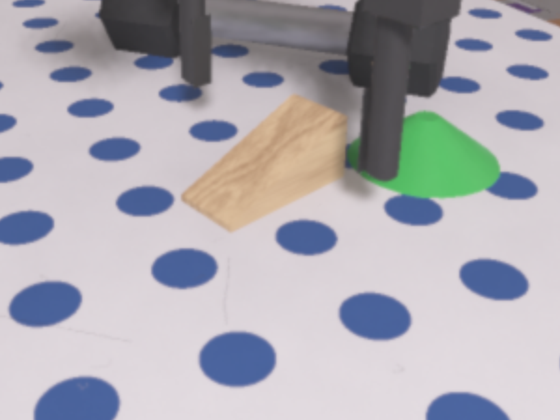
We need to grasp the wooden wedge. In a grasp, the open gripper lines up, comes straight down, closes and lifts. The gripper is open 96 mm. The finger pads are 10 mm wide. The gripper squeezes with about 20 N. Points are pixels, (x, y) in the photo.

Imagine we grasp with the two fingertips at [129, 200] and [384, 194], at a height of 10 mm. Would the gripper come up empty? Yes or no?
Yes
